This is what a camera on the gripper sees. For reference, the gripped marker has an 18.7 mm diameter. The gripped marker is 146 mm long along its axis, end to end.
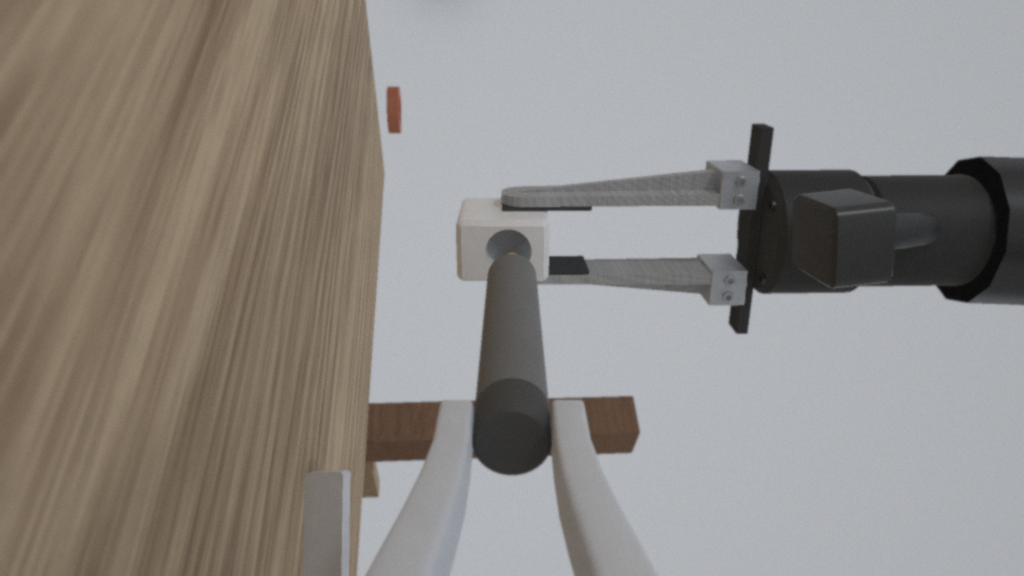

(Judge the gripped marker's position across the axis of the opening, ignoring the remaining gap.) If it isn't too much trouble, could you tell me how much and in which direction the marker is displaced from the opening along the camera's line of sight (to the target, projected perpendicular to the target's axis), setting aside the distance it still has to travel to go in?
0.9 mm toward the camera
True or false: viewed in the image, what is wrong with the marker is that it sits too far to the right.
True
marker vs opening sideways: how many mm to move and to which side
1.5 mm, left
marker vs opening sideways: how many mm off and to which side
1.5 mm, right
